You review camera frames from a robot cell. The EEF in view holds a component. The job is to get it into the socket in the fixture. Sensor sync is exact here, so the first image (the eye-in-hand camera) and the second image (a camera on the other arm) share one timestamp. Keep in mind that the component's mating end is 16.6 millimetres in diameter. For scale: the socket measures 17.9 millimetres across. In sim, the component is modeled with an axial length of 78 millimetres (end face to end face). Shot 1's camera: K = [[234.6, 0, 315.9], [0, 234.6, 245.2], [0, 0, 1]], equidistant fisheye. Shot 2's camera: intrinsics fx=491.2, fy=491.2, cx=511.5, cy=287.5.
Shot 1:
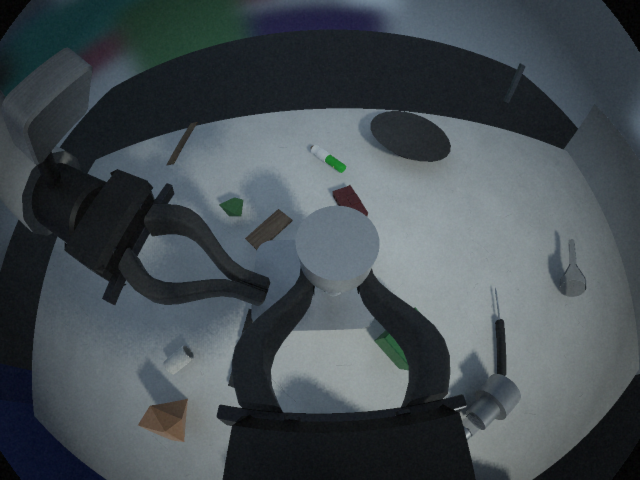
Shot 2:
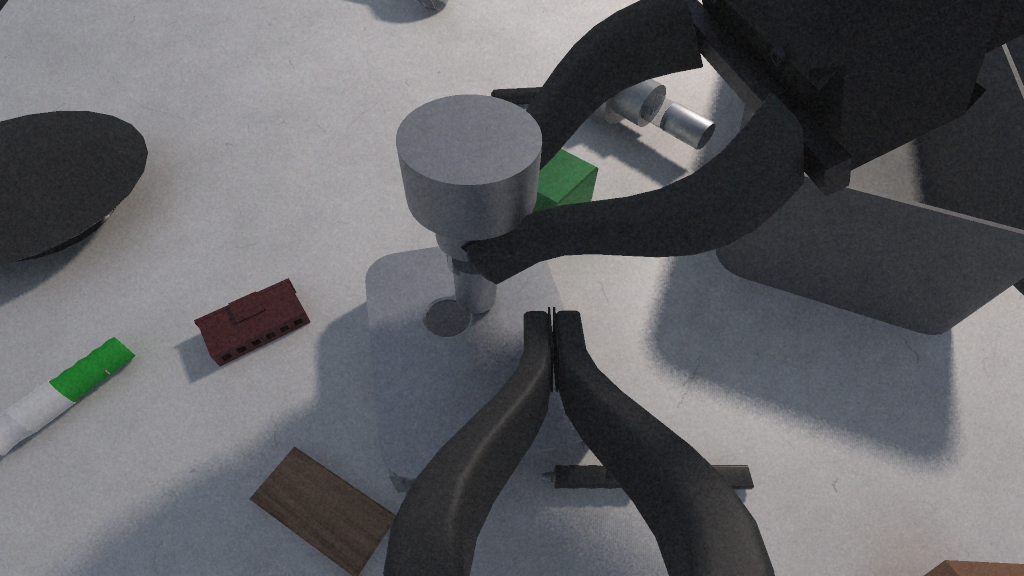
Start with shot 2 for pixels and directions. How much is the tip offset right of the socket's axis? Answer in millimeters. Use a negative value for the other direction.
12

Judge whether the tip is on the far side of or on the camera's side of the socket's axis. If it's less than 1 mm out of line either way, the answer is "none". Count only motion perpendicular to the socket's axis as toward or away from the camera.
Far side

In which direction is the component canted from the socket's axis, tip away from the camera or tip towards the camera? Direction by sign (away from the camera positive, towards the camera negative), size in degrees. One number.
0

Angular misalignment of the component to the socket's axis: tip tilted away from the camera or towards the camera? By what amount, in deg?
0°
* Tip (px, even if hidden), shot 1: (333, 286)
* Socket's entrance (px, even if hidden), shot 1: (325, 272)
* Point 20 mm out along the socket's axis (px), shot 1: (325, 262)
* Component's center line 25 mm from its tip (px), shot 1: (334, 276)
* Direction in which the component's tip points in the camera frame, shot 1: [0.04, 0.44, 0.90]
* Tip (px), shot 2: (476, 297)
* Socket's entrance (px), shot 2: (447, 316)
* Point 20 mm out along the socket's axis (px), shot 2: (444, 286)
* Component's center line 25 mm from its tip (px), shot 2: (474, 257)
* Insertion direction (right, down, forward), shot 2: [-0.03, 0.60, 0.80]
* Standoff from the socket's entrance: 2 mm
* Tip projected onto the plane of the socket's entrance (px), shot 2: (476, 299)
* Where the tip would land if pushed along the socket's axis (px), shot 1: (333, 286)
